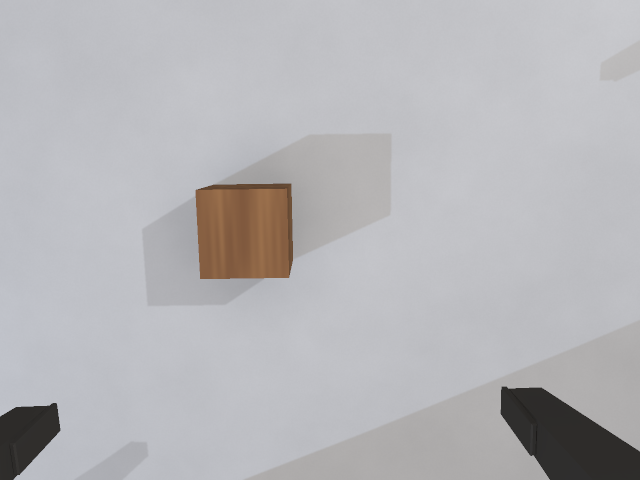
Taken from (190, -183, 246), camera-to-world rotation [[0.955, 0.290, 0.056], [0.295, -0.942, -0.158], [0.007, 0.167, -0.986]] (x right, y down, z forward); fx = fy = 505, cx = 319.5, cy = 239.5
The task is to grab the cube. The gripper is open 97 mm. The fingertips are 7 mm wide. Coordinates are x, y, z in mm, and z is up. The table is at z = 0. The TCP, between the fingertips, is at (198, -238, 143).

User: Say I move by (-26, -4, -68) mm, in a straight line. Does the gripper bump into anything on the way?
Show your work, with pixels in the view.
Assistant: Path of the gripper's tip: (280, 408) to (219, 302)
Height above the table: 143 mm to 75 mm
Nothing is in the way.
Answer: No.
